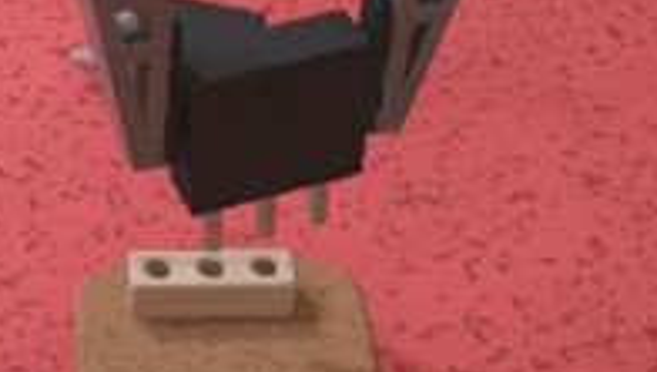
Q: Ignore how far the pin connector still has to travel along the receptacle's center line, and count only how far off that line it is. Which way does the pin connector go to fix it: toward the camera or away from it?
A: Away from the camera, 5 mm.
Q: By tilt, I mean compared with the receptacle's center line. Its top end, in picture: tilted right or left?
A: left
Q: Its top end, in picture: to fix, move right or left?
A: right
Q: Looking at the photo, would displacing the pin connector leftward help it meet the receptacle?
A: Yes
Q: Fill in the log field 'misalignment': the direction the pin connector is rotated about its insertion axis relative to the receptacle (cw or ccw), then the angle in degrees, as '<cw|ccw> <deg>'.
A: ccw 16
